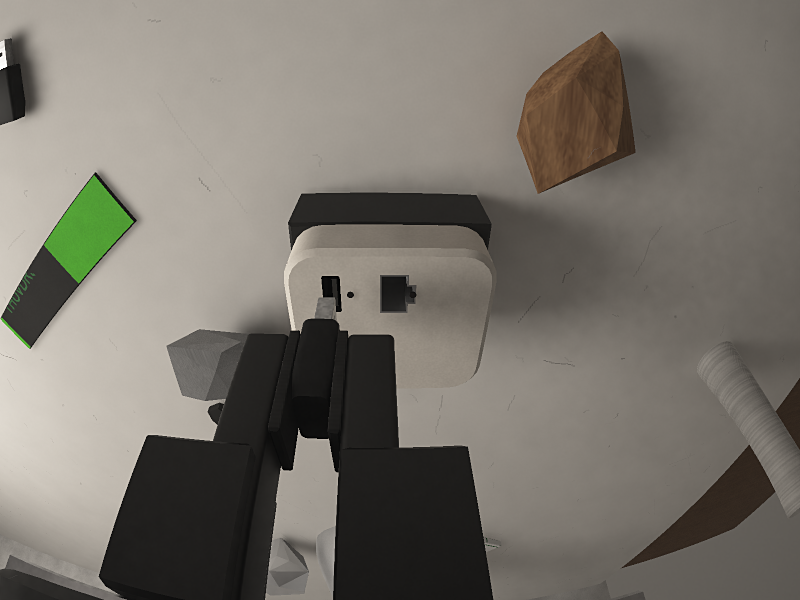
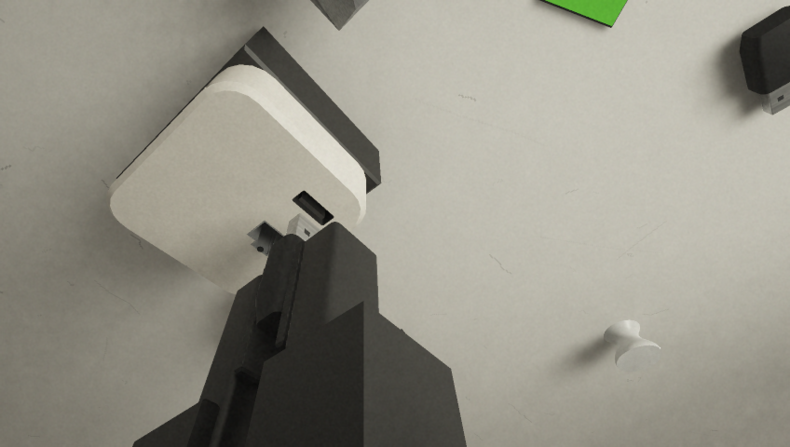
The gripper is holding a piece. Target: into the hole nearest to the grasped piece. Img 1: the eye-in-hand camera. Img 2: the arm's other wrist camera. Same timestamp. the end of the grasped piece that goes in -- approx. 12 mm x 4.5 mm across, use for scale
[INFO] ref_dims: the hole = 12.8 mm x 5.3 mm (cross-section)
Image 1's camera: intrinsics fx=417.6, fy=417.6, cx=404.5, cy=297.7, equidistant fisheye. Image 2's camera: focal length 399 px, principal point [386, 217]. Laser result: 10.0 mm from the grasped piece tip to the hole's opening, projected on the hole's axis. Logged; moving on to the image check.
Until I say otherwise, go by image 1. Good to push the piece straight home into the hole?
Yes. It's lined up and straight, so push it straight in.
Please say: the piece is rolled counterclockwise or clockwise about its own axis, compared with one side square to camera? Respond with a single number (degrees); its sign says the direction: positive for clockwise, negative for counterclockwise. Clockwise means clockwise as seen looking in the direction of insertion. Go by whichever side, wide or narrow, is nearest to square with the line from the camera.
-11
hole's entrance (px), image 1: [331, 294]
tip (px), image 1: [328, 315]
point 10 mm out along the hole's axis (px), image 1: [328, 315]
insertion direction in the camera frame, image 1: [-0.05, -0.58, 0.81]
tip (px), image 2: [310, 229]
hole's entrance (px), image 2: [313, 208]
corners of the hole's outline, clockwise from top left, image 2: [291, 199], [304, 189], [335, 217], [322, 226]
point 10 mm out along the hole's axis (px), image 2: [309, 229]
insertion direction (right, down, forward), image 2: [-0.05, -0.58, 0.81]
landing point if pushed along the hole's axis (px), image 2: [314, 209]
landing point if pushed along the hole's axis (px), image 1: [331, 293]
